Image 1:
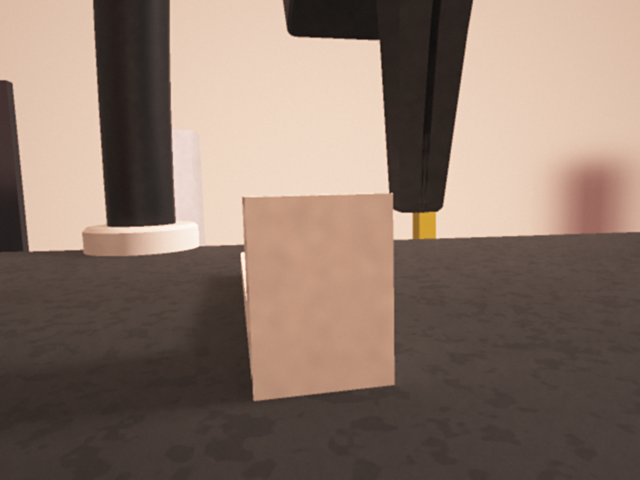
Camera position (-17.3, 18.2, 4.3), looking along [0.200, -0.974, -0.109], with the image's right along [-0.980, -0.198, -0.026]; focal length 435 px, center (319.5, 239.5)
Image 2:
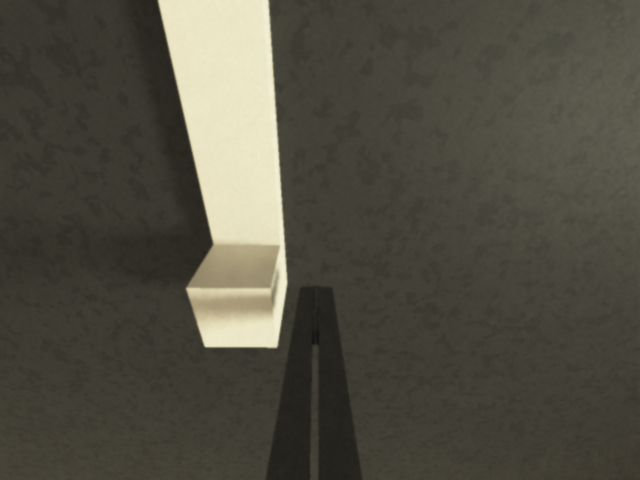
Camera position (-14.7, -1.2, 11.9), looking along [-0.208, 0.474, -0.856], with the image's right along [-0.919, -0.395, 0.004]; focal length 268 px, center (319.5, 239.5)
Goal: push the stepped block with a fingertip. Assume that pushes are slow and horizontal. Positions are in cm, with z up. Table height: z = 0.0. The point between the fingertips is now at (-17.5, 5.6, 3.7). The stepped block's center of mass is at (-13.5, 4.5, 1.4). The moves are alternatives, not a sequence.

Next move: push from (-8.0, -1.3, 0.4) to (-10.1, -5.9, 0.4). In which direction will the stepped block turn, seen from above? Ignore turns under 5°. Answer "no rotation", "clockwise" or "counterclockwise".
clockwise

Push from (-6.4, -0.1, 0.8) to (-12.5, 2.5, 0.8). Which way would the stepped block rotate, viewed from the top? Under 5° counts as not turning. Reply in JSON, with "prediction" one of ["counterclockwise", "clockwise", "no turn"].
{"prediction": "clockwise"}

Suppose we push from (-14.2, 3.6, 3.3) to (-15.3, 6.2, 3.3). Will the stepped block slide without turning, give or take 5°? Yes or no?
Yes

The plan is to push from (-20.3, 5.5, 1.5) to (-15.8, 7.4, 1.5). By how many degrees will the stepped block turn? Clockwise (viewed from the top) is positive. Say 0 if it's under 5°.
10

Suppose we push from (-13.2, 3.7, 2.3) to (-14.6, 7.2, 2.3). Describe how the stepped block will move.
It slides along with almost no turn.

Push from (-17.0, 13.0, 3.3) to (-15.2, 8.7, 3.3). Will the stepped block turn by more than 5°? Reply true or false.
false

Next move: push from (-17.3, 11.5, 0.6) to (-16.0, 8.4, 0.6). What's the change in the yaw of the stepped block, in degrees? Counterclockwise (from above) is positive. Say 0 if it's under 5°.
0

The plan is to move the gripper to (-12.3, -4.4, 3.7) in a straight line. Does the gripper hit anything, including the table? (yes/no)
no

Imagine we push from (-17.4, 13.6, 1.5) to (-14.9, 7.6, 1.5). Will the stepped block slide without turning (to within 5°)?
Yes.
